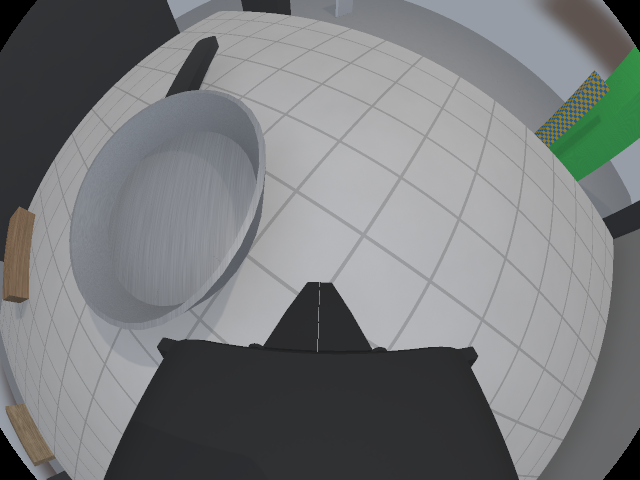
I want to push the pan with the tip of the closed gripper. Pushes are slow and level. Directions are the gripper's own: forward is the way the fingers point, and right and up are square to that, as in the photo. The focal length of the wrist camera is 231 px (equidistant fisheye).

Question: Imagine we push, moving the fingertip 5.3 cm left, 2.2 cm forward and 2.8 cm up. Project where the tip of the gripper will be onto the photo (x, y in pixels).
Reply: [226, 217]

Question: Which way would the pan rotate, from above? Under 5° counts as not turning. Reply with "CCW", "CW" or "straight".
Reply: straight
